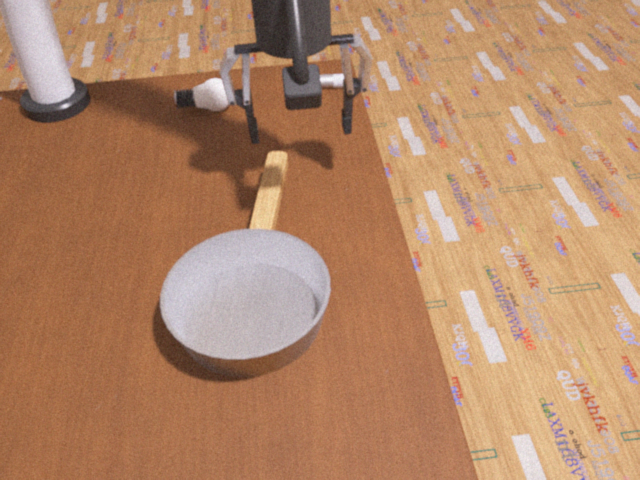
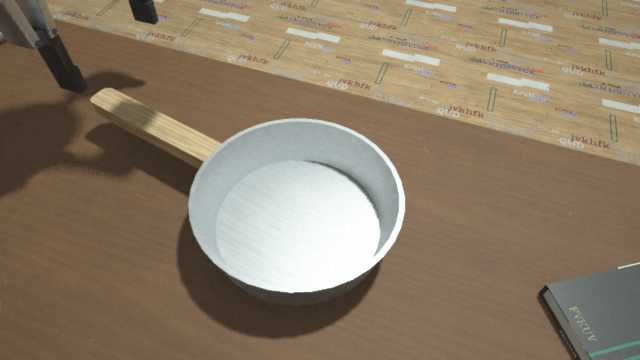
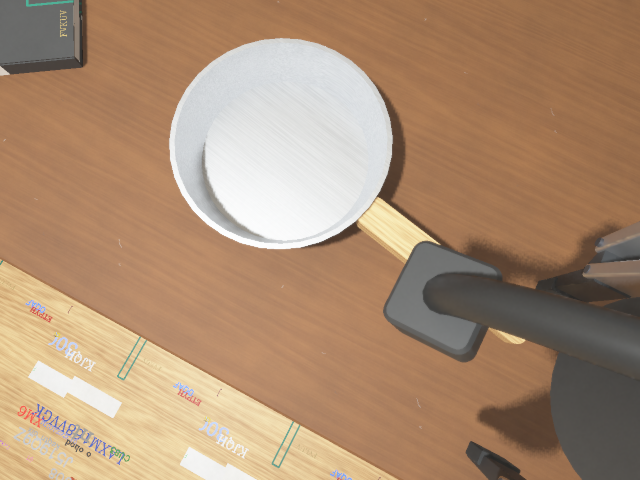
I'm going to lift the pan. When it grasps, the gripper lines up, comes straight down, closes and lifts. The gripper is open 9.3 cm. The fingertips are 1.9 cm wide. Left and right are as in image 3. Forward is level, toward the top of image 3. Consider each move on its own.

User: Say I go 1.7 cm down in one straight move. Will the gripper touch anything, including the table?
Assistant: No.

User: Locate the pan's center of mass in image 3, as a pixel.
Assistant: [294, 161]

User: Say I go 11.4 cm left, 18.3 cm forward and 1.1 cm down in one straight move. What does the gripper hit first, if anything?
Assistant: Nothing

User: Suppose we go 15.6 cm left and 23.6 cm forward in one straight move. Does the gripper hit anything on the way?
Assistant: No.
